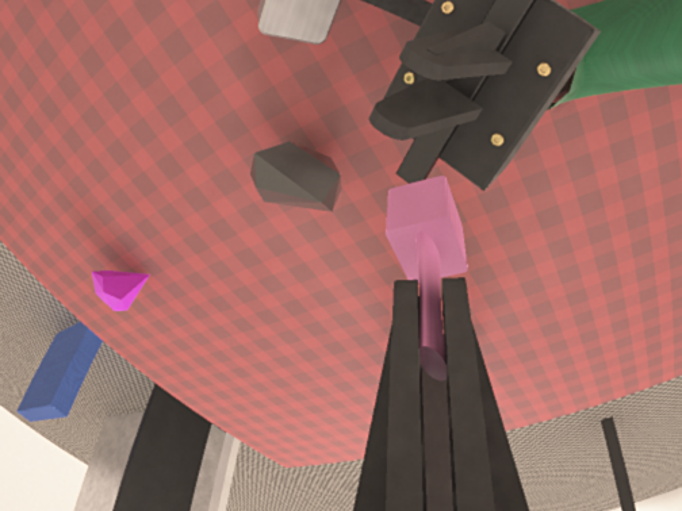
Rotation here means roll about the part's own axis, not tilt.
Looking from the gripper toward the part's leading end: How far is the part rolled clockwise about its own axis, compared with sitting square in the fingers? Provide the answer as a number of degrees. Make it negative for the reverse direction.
-15

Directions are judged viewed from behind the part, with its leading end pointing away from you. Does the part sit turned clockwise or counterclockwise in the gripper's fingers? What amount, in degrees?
counterclockwise, 15°
